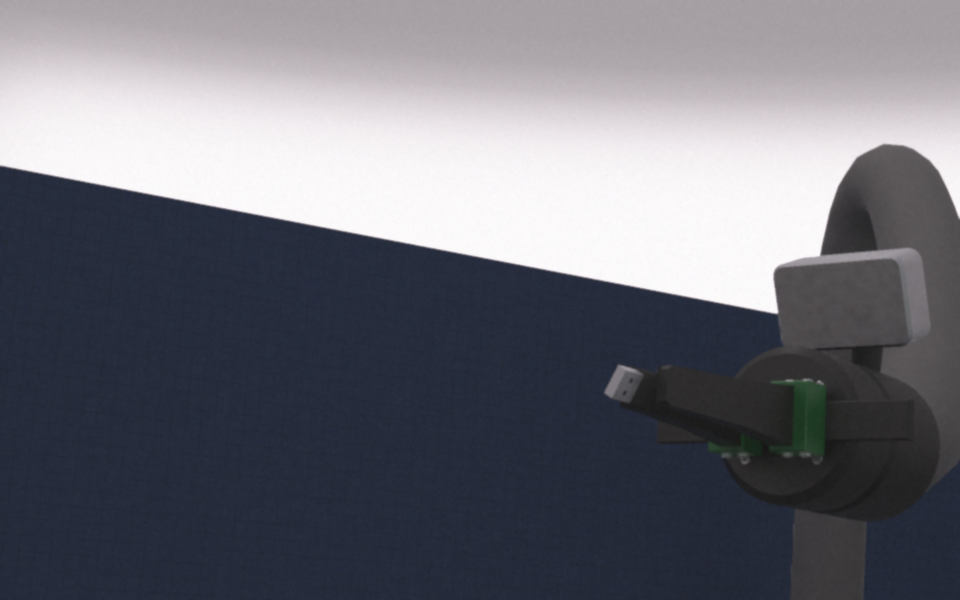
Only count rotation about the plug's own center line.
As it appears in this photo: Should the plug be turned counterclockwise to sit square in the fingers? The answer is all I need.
Yes
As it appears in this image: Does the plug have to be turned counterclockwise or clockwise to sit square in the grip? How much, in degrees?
30° counterclockwise
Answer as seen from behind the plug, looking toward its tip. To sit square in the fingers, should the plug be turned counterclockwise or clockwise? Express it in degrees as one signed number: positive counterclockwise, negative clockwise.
-30
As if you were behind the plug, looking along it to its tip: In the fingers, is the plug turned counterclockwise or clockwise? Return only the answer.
Counterclockwise
